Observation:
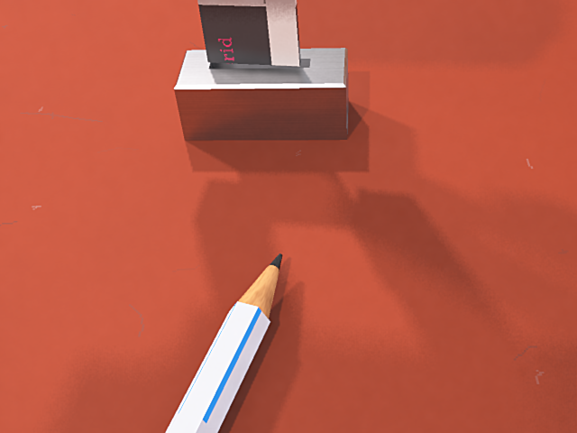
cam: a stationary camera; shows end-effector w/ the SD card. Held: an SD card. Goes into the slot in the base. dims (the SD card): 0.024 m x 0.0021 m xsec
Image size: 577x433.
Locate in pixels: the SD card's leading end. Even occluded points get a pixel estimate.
(254, 62)
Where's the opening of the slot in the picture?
(259, 63)
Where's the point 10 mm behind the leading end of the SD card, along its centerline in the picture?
(250, 27)
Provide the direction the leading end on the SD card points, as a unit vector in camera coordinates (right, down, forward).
[0.07, 0.72, 0.69]
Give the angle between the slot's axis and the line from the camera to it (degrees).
56.9
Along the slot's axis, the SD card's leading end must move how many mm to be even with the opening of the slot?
1 mm
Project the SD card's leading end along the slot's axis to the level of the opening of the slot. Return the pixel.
(254, 66)
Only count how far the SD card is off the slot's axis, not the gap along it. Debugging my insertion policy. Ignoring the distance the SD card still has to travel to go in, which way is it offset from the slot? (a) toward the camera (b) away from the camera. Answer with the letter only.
a
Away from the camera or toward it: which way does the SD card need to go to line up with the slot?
away
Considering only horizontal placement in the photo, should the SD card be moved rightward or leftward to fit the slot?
It should be moved rightward.
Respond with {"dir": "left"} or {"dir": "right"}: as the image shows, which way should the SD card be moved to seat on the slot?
{"dir": "right"}
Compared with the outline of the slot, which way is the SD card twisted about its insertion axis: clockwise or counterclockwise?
It's twisted clockwise.
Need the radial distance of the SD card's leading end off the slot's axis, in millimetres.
2
